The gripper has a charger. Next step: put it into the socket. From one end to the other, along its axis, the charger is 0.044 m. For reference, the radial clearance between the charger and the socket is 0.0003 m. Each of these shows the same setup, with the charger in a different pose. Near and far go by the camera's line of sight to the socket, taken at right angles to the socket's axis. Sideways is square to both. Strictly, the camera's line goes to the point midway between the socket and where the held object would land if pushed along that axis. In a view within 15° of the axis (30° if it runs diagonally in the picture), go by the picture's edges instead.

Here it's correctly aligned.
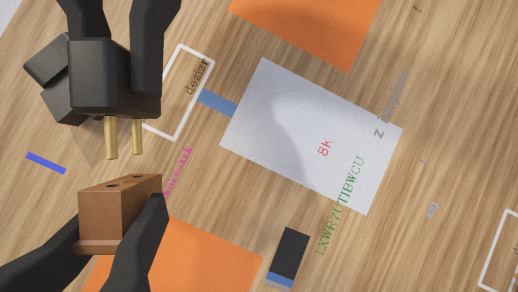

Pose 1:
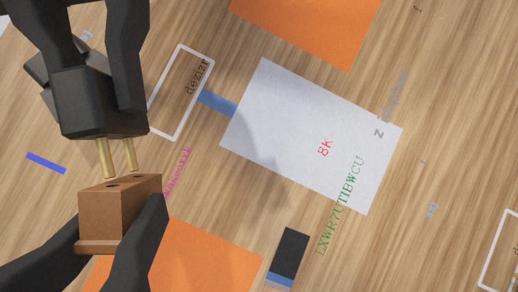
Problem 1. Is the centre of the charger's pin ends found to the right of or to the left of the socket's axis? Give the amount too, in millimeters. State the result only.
left, 1.2 mm
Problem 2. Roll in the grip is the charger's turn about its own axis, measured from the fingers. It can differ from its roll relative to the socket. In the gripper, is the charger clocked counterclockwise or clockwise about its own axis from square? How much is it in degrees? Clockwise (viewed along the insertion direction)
clockwise, 3.2 degrees
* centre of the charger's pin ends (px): [123, 174]
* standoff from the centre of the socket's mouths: 2.1 mm

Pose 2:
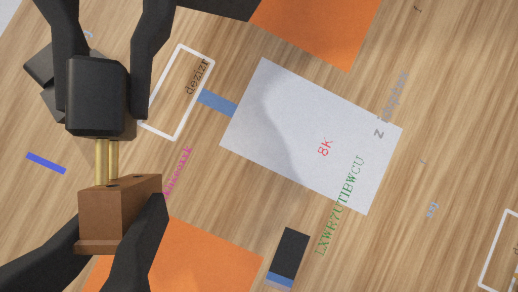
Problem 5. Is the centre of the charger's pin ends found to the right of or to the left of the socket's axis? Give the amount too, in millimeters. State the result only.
left, 6.9 mm
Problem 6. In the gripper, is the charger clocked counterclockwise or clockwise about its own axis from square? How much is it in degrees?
0.0 degrees
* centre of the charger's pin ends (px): [107, 182]
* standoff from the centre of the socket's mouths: 1.3 mm

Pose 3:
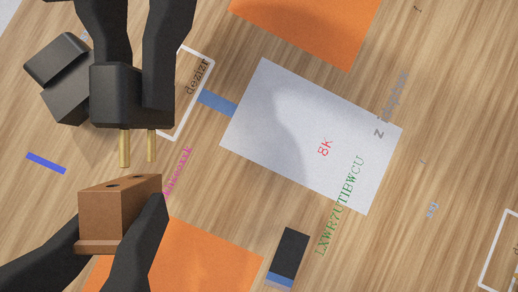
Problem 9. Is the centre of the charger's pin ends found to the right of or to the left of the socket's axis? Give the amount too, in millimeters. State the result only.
right, 5.2 mm
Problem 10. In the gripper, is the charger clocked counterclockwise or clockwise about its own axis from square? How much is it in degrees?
0.0 degrees
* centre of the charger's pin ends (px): [139, 164]
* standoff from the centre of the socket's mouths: 5.7 mm

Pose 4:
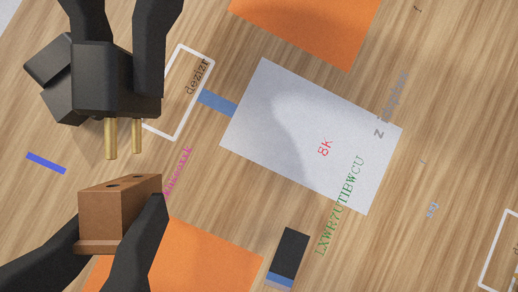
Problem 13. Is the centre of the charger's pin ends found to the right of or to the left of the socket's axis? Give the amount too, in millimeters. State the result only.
left, 0.4 mm
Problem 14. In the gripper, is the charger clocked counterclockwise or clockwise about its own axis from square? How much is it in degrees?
0.0 degrees
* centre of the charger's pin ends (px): [125, 156]
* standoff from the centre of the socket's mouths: 10.7 mm

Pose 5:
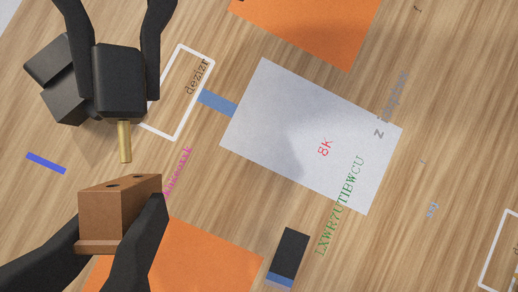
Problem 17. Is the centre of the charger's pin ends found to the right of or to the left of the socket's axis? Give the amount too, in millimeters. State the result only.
right, 0.1 mm
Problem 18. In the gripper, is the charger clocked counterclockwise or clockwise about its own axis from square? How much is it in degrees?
counterclockwise, 0.1 degrees
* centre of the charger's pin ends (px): [126, 161]
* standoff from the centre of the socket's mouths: 8.7 mm

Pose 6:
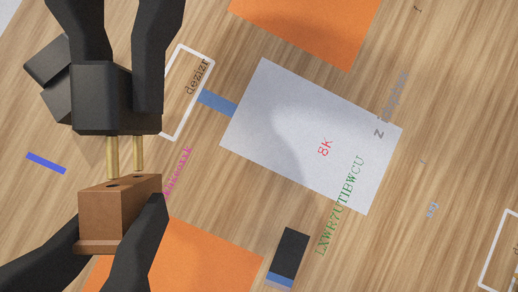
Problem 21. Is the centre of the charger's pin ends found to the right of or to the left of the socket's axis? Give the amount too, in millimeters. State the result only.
right, 0.2 mm
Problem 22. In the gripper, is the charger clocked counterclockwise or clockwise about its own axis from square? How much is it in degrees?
counterclockwise, 0.1 degrees
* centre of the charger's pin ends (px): [127, 174]
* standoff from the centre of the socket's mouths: 2.8 mm
